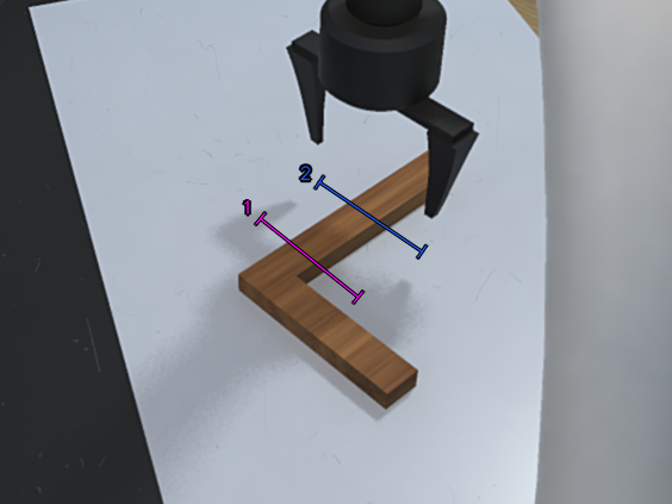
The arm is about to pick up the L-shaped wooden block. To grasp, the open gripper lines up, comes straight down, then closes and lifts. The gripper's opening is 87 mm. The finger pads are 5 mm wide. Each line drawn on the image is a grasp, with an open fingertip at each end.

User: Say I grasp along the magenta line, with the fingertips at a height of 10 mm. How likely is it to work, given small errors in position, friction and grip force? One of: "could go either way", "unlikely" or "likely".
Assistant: likely
